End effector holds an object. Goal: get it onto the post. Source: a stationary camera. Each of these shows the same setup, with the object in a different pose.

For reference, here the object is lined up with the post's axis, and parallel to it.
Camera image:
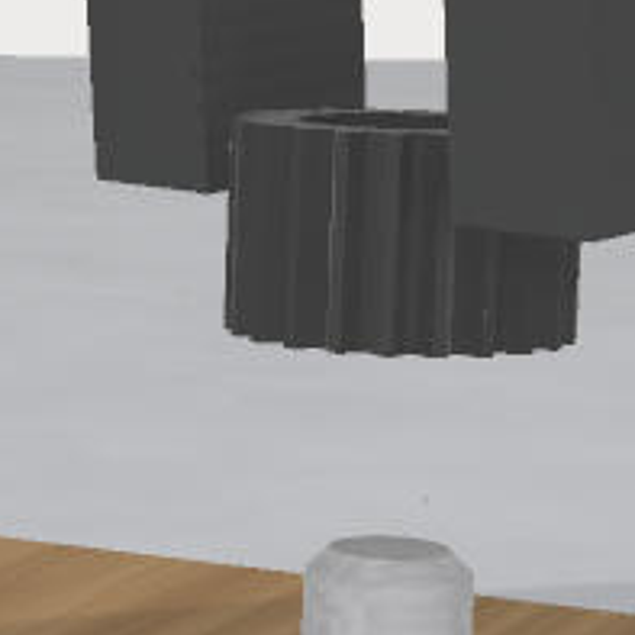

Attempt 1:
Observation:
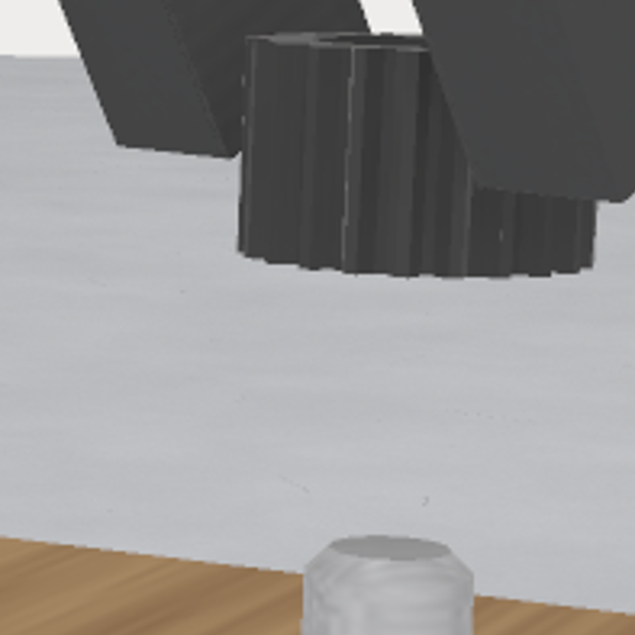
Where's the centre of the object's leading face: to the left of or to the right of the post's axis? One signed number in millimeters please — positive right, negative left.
1.0
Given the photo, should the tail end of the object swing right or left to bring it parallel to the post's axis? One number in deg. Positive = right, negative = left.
0
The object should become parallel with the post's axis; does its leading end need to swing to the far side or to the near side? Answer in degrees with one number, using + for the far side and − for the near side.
0
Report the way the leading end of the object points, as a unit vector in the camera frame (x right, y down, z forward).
[-0.02, 0.99, 0.17]

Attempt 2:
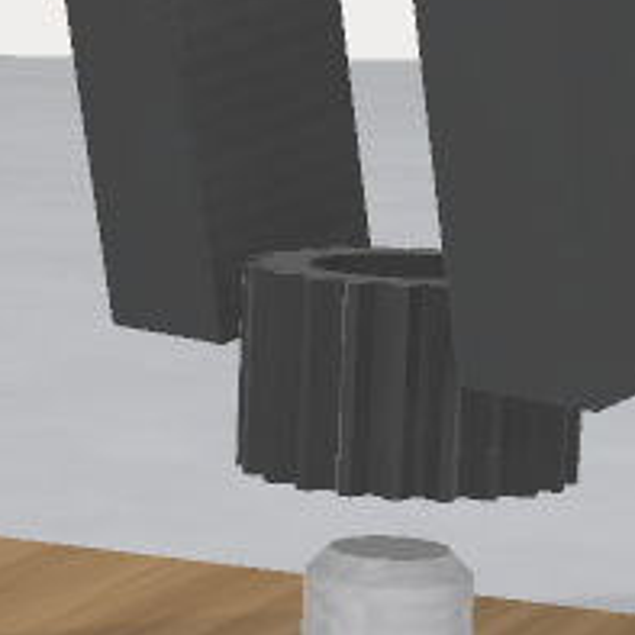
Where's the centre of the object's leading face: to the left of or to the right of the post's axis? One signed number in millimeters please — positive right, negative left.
1.1
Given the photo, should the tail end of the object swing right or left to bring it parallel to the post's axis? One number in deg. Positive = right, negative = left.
0
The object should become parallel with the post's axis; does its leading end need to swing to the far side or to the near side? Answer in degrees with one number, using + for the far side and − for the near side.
0
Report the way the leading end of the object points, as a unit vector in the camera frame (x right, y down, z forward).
[-0.02, 0.99, 0.17]

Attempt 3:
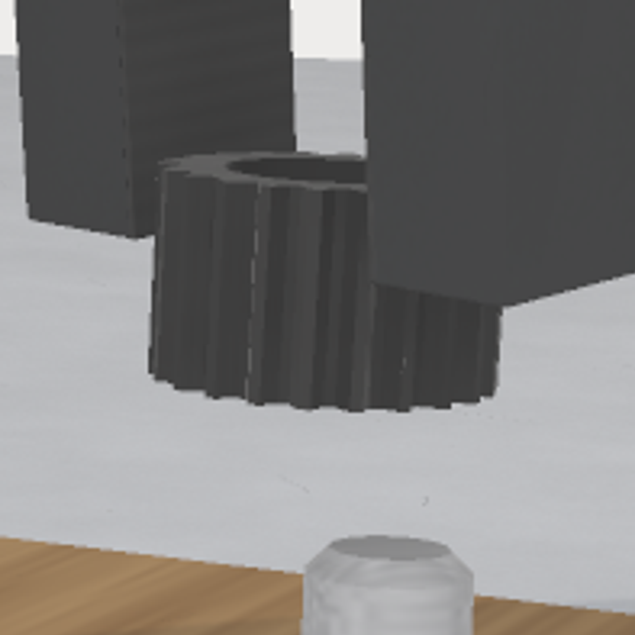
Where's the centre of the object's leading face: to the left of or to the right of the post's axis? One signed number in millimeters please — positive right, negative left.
-6.1
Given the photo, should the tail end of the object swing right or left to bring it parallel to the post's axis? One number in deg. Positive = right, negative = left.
-1
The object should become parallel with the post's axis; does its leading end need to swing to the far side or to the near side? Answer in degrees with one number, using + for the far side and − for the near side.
-1
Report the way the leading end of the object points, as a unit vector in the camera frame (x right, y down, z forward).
[-0.03, 0.98, 0.19]

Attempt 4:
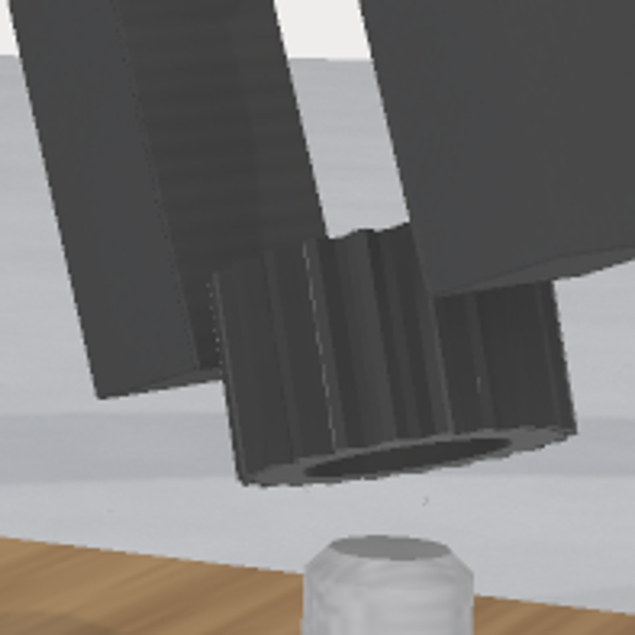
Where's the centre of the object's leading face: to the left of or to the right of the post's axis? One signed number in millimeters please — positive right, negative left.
1.1
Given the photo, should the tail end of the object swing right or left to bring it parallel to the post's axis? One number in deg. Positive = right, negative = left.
11
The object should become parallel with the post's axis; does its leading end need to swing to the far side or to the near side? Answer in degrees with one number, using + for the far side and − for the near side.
16
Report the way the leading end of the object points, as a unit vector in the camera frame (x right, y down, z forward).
[0.13, 0.98, -0.14]

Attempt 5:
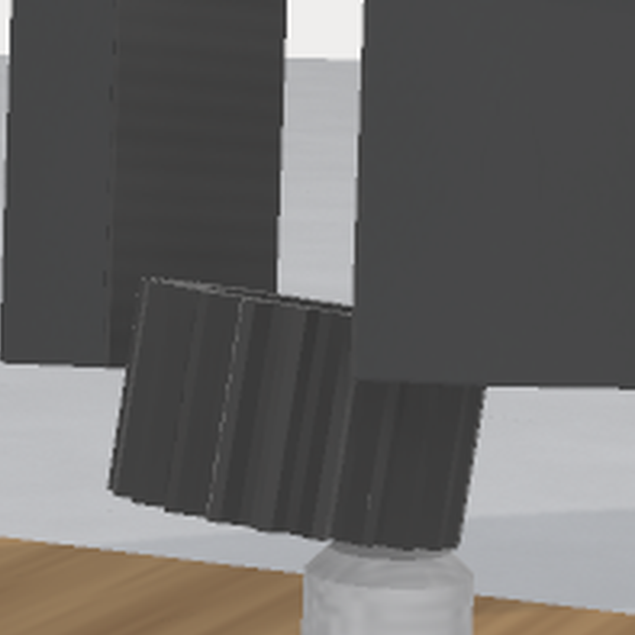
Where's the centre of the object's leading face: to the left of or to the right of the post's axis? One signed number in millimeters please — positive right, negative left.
-8.7
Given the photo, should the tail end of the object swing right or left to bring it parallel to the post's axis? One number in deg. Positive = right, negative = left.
-7
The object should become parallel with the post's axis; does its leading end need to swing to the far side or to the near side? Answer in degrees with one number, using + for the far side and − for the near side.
6
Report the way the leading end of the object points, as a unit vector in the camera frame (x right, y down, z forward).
[-0.15, 0.99, 0.09]

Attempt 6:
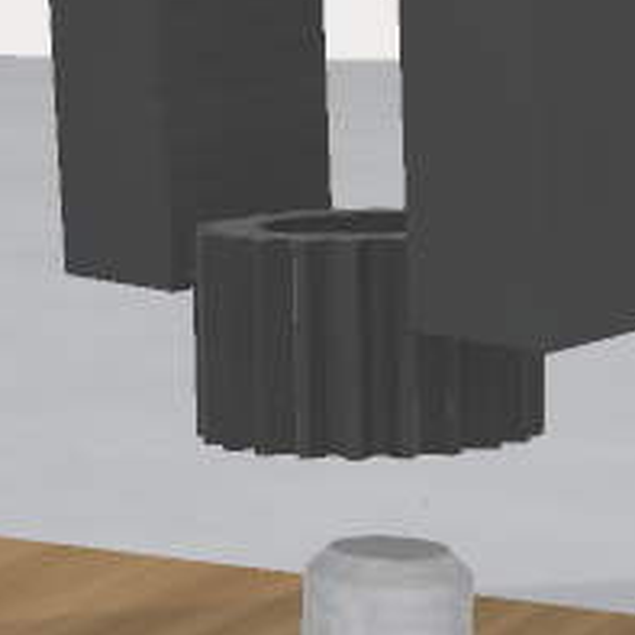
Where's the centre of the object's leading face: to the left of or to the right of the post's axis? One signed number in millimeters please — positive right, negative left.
-2.0
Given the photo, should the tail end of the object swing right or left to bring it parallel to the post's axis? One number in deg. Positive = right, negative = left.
3
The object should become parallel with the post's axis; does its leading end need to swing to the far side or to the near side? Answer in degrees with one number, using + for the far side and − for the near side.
0
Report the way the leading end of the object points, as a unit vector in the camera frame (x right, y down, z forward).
[0.04, 0.99, 0.15]

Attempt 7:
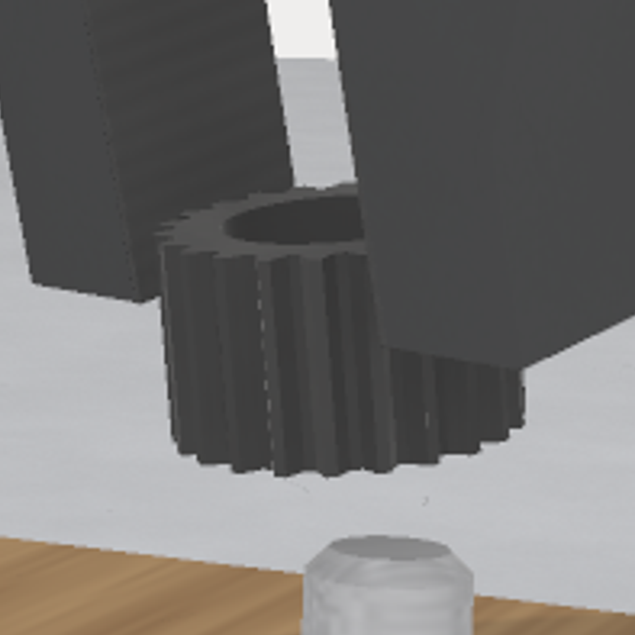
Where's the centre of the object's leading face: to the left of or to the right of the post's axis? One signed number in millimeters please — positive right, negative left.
-3.8
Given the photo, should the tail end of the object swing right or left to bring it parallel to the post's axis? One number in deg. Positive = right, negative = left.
6
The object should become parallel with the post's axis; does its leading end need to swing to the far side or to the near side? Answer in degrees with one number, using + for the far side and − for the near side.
-6
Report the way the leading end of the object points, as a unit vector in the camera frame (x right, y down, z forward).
[0.11, 0.96, 0.25]
